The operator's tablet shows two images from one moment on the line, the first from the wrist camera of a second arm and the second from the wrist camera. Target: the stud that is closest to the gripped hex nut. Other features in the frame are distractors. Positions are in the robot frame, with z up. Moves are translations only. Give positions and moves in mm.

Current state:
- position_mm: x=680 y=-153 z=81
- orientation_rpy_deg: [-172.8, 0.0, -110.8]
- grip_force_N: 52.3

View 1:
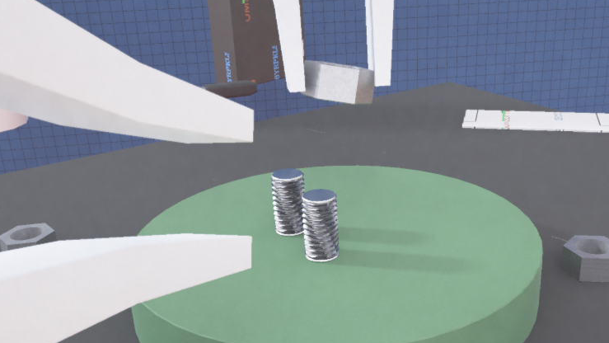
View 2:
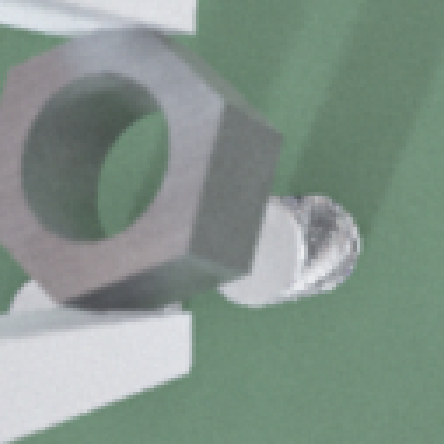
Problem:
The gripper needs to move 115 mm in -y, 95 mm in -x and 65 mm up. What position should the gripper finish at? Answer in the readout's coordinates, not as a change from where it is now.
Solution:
x=585 y=-268 z=146
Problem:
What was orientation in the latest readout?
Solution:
[-172.8, 0.0, -110.8]
